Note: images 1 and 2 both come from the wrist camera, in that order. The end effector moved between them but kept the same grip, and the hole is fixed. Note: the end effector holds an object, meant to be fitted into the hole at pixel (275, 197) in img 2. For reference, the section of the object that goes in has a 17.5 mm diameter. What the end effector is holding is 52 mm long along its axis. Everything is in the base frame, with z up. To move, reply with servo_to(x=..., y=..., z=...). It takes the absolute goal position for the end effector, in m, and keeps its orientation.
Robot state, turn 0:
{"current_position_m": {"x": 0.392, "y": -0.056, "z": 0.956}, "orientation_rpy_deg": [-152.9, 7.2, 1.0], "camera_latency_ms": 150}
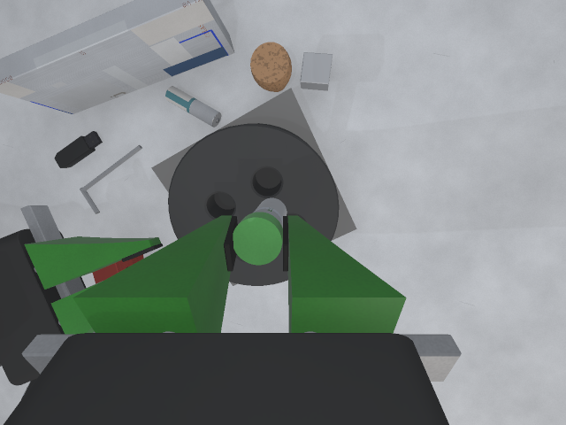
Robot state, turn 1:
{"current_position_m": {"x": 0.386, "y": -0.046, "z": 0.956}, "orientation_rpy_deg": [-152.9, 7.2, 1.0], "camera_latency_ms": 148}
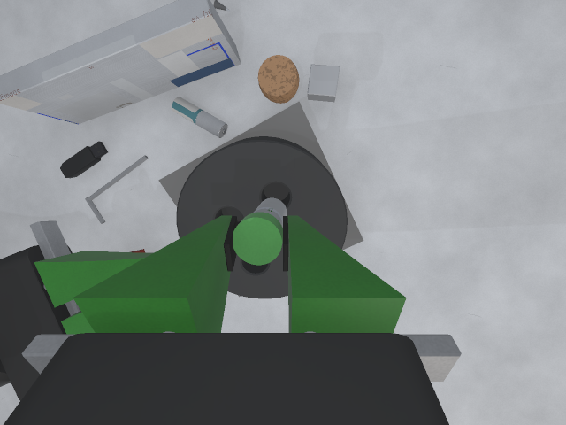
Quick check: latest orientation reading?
[-152.9, 7.2, 1.0]

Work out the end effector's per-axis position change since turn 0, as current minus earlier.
{"x": -0.006, "y": 0.010, "z": 0.000}

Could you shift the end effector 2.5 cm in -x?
servo_to(x=0.361, y=-0.046, z=0.956)
